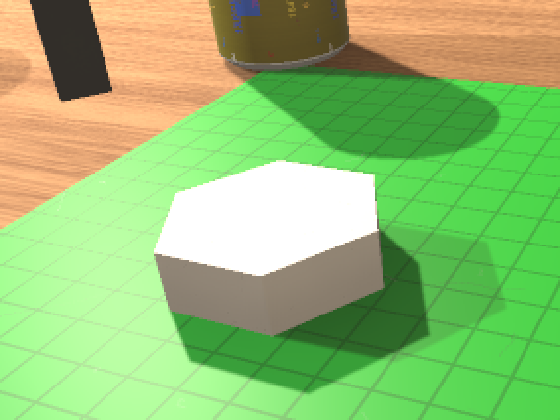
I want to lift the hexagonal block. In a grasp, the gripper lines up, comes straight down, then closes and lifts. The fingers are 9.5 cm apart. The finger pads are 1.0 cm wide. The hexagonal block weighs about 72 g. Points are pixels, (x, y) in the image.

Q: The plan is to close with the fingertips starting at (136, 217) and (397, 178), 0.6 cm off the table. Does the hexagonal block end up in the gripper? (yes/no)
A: no
